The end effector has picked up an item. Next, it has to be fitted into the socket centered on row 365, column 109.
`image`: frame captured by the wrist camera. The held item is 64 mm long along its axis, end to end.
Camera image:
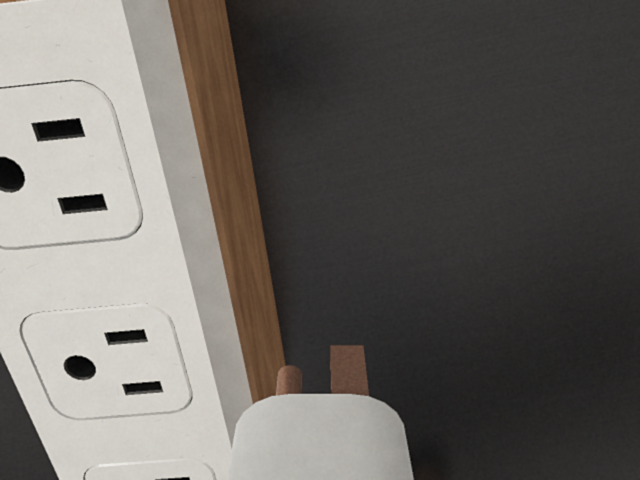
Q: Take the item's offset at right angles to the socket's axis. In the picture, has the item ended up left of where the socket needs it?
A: No
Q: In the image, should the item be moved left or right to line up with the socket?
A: Left
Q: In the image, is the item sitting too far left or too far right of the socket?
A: Right
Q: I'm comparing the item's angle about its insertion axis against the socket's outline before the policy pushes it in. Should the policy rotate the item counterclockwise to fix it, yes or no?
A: Yes.
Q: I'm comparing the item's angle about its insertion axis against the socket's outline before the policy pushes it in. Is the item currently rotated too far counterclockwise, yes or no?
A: No.
